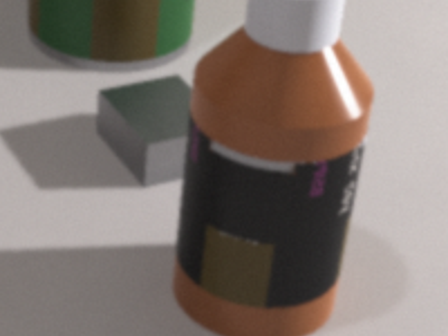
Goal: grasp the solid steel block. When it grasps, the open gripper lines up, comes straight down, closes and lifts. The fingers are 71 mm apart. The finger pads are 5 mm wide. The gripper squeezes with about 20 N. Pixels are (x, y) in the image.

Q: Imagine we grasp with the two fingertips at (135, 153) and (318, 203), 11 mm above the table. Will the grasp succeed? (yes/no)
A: no
